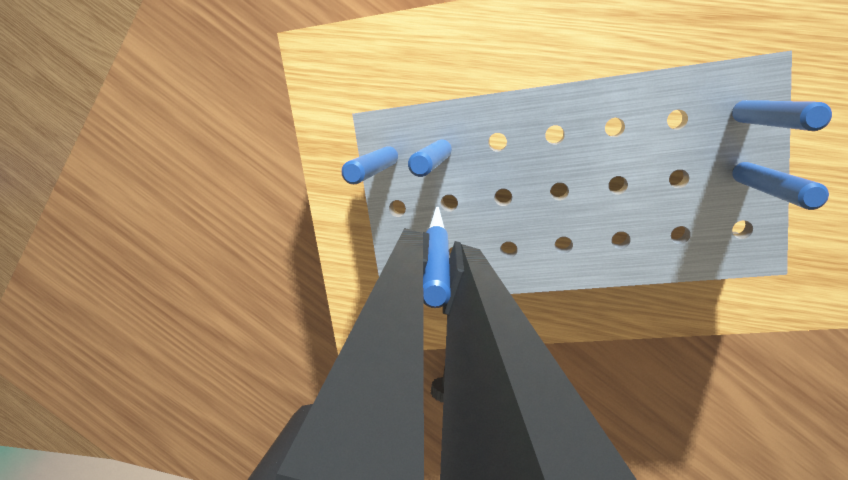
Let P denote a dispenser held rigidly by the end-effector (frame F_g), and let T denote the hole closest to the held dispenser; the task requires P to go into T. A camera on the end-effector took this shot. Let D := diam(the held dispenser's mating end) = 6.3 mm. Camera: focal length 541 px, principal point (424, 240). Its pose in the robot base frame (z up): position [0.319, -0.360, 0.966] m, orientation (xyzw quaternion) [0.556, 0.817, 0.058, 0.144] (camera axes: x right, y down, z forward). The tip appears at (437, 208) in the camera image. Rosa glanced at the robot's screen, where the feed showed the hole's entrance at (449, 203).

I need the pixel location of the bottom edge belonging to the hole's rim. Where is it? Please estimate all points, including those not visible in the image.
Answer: (449, 211)
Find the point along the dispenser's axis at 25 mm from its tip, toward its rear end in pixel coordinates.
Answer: (436, 225)
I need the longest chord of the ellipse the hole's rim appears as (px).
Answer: 18 px
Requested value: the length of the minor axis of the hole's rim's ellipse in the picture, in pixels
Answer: 17 px
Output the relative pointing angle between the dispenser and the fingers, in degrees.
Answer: 0.0°
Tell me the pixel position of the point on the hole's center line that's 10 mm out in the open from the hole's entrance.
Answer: (446, 207)
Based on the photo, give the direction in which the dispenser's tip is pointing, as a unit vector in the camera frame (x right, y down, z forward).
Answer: [0.03, -0.30, 0.95]
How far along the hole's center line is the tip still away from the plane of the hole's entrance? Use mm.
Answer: Can't tell exactly from nearly end-on: roughly 0 to 15 mm. A side view would help.
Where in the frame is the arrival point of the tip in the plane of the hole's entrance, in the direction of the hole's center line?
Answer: (437, 207)
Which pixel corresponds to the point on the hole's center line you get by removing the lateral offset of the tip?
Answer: (448, 203)
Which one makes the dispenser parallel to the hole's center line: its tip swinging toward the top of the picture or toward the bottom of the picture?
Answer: Down
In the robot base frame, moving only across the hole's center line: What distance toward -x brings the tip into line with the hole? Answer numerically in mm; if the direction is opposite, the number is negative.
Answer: 4
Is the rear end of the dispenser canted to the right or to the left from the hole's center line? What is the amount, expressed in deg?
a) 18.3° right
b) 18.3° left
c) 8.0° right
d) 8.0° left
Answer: c
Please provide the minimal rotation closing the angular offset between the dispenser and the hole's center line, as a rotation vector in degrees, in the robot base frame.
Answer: [8, 0, 0]
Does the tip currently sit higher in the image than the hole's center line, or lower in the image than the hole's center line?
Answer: Lower
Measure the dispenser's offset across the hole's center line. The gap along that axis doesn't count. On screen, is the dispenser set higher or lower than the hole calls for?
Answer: lower
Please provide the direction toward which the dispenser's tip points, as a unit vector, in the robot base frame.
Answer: [0.01, -0.15, -0.99]
